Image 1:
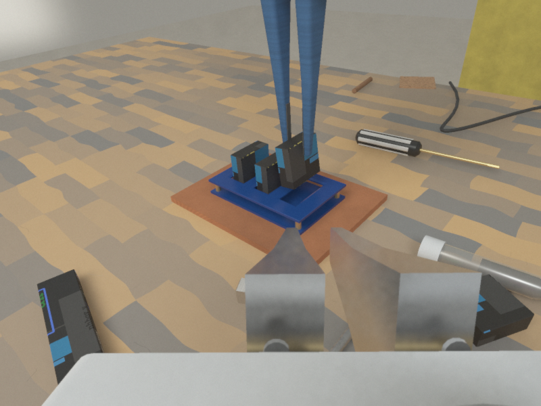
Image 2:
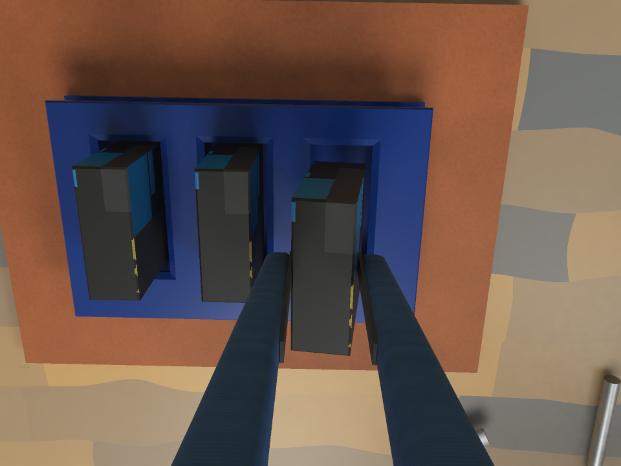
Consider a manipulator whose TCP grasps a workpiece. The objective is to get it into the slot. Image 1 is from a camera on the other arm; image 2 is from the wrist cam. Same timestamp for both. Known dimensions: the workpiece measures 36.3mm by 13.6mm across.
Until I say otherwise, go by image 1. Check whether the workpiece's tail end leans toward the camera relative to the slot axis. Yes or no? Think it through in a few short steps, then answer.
Leading end at (301, 179)
30 mm back along its center line: (296, 146)
If it were straight, that would be at (300, 146)
The difference has a component of 1.3 px away from the camera
At about 0.56 px/mm, that's 1.3 / 0.56 = 2.3 mm
Its tail end leans asin(2.3 / 30) = 4° that way, so its leading end points toward the camera
Answer: no
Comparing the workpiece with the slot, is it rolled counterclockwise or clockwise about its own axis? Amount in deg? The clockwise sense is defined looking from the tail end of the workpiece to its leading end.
0 deg
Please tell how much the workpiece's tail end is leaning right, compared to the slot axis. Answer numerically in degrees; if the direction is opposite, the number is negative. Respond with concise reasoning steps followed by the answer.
Leading end at (301, 179)
30 mm back along its center line: (296, 146)
If it were straight, that would be at (300, 146)
The difference has a component of 4.1 px left
At about 1.24 px/mm, that's 4.1 / 1.24 = 3.3 mm
Its tail end leans asin(3.3 / 30) = 6° that way, so its leading end points right
Answer: -6
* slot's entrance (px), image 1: (302, 190)
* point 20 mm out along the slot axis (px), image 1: (301, 170)
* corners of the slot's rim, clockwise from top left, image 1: (279, 197), (307, 177), (323, 183), (295, 204)
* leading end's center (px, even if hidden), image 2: (338, 227)
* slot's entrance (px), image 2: (339, 214)
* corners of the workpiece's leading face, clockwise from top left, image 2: (316, 162), (364, 165), (358, 287), (314, 283)
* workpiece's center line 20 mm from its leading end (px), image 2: (329, 254)
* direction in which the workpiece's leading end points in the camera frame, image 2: [0.15, -0.34, 0.93]
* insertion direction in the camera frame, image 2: [0.01, -0.34, 0.94]
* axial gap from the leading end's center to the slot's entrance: 11.3 mm
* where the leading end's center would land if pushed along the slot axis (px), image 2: (336, 214)
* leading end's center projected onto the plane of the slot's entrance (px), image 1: (301, 190)
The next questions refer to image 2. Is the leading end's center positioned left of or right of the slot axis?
left
